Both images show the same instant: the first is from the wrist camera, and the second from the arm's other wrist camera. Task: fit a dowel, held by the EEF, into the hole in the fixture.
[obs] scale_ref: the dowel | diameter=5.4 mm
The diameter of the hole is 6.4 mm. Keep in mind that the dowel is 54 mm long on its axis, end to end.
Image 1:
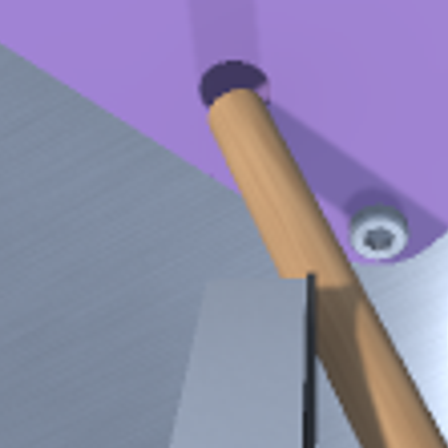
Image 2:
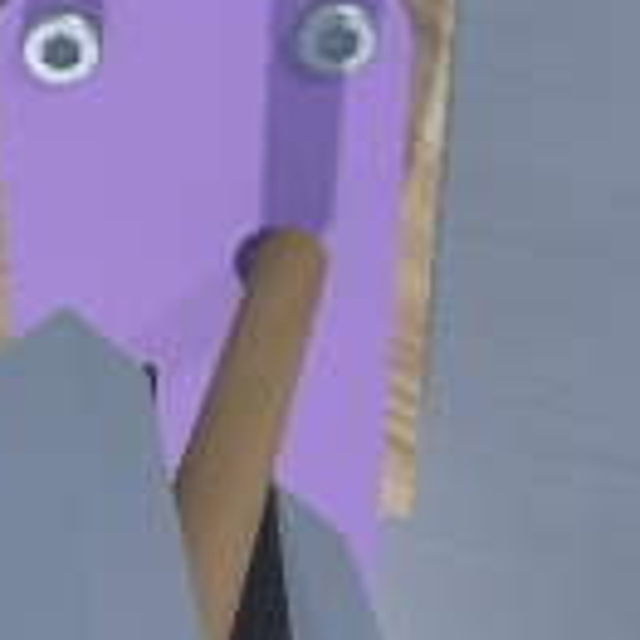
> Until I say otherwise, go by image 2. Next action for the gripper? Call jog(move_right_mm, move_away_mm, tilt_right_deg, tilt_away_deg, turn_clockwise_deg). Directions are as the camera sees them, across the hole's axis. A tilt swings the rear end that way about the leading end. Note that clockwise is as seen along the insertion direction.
jog(-1.3, 0.8, 10, 17, 0)
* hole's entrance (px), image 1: [235, 91]
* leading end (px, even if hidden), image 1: [235, 111]
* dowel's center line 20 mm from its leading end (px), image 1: [306, 253]
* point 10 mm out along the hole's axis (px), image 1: [229, 160]
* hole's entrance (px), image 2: [276, 261]
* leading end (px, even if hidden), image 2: [293, 258]
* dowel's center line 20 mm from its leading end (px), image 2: [255, 376]
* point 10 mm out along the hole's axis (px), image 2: [287, 347]
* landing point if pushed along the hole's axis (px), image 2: [292, 250]
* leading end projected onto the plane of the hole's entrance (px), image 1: [235, 105]
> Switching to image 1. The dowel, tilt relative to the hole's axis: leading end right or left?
left
